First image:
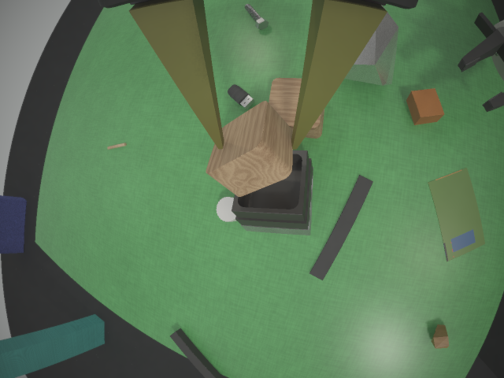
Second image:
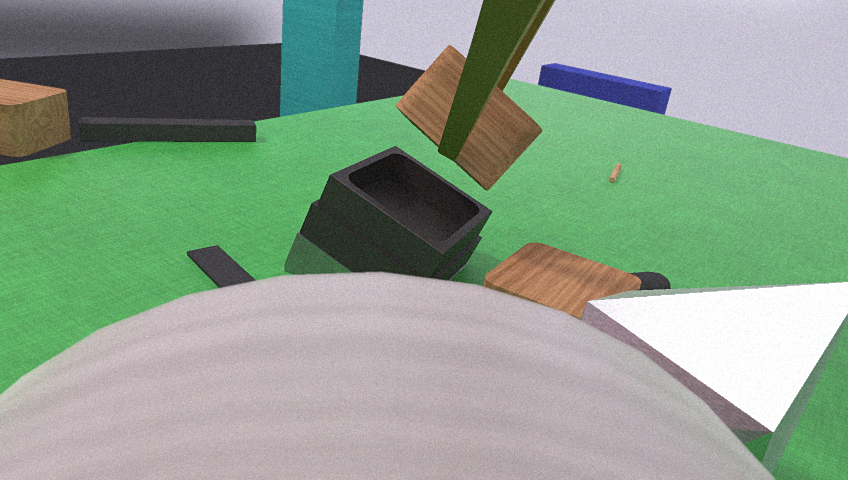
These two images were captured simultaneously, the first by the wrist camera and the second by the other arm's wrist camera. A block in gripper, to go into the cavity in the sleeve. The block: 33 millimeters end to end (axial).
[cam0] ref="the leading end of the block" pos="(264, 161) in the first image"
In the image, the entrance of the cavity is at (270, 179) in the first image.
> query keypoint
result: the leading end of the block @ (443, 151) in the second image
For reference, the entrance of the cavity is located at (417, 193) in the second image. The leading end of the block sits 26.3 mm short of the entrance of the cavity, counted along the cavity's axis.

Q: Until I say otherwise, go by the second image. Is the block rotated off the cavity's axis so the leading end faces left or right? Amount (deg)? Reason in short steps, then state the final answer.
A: Leading end at (443, 151)
30 mm back along its center line: (488, 100)
If it were straight, that would be at (473, 93)
The difference has a component of 17.3 px right
At about 2.29 px/mm, that's 17.3 / 2.29 = 7.6 mm
Its tail end leans asin(7.6 / 30) = 15° that way, so its leading end points left
Final answer: left, 15°

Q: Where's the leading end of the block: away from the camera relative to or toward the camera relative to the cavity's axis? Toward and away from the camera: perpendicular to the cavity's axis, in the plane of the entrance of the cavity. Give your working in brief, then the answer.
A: The second image: leading end at (443, 151), cavity at (417, 193)
The first image: leading end at (264, 161), cavity at (270, 179)
Let g be the gap along the axis, d the offset away from the second image's camera, and s the offset to the right in the second image
s ≈ 1.8 mm
In the second image it looks 22.5 mm out along the axis: 0.89 g + 0.46 d = 22.5
In the first image it looks 2.3 mm across the axis (right is positive): -0.97 d + 0.26 s = 2.3
Solving: g = 26.3 mm, d = -1.9 mm
Final answer: toward

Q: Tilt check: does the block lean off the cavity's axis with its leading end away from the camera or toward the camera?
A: toward

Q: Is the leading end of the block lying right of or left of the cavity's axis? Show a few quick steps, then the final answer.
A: Leading end at (443, 151), cavity at (417, 193)
Gap along the axis ≈ 26.3 mm
Pushed straight in, it lands at (419, 197)
Its miss has a component of 3.8 px right
Scale that way ≈ 2.12 px/mm
Offset = 3.8 / 2.12 = 1.8 mm
Final answer: right

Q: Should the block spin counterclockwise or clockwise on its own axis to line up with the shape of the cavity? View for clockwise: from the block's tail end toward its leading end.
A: clockwise

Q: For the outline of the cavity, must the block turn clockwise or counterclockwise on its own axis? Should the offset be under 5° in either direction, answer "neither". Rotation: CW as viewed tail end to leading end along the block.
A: clockwise

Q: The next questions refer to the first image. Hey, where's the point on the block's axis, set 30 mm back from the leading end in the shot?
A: (239, 138)

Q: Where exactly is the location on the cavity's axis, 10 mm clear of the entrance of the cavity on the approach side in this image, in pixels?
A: (267, 174)

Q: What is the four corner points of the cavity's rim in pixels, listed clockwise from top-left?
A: (246, 154), (302, 153), (298, 209), (236, 206)

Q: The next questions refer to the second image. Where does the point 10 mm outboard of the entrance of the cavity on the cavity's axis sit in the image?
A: (425, 176)

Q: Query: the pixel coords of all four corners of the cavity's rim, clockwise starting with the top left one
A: (342, 176), (398, 151), (483, 208), (439, 245)

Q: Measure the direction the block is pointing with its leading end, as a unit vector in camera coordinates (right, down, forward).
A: [-0.67, 0.74, 0.10]

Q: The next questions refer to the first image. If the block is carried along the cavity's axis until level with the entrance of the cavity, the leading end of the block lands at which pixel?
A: (272, 177)

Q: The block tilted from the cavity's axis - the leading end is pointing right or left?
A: right
